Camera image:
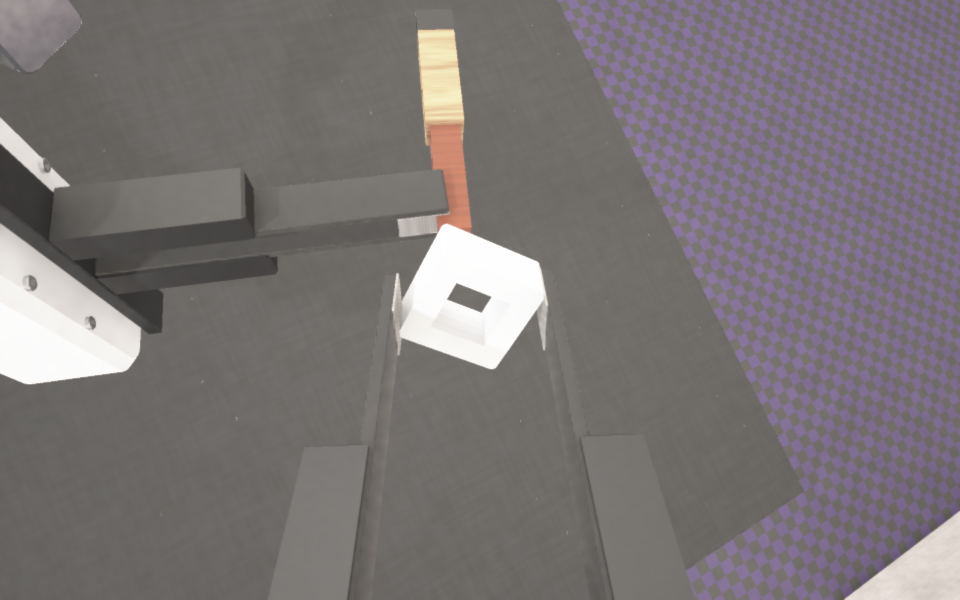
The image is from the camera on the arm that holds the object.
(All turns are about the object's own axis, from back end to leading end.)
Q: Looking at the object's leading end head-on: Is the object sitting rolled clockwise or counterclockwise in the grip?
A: counterclockwise
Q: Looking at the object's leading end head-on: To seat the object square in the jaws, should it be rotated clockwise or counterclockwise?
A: clockwise
